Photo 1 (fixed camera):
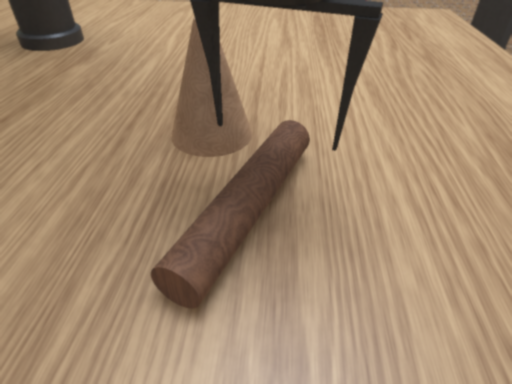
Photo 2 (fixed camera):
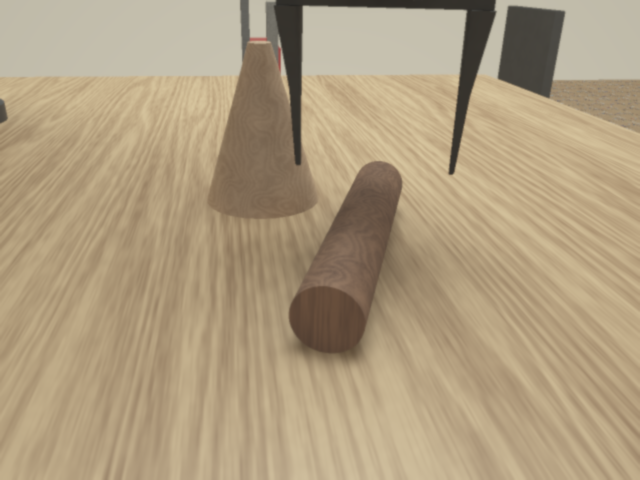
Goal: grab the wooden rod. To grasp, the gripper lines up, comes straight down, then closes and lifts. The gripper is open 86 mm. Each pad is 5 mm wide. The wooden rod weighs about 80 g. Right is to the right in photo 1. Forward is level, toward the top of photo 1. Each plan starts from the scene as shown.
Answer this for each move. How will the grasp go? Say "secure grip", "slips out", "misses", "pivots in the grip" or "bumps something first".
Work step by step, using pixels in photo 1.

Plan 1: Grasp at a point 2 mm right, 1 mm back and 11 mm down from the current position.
Open fingertips: (225, 139) and (333, 163)
Their height above the table: 28 mm
Way in: clear.
The fingers overlap it by 4 mm from their tips.
They meet a corner or a slope.
That's too steep for friction to hold.
Answer: slips out

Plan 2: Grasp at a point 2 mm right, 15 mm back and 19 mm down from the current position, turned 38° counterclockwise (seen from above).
Open fingertips: (220, 179) and (329, 160)
Their height above the table: 20 mm
Way in: clear.
The fingers overlap it by 11 mm from their tips.
They meet a corner or a slope.
That's too steep for friction to hold.
Answer: slips out

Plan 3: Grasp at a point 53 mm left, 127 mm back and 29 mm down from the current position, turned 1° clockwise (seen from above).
Open fingertips: (112, 285) and (256, 345)
Their height above the table: 10 mm
Way in: clear.
Between the pads: nothing. They close 6 mm to the side of it.
Answer: misses

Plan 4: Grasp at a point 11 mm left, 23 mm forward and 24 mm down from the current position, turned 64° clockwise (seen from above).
Open fingertips: (255, 122) and (264, 179)
Their height above the table: 15 mm
Way in: a finger hits the wooden rod at (262, 161).
Answer: bumps something first

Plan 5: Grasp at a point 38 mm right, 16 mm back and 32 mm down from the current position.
Open fingertips: (270, 170) and (381, 197)
Their height above the table: 7 mm
Way in: a finger hits the wooden rod at (271, 146).
Answer: bumps something first
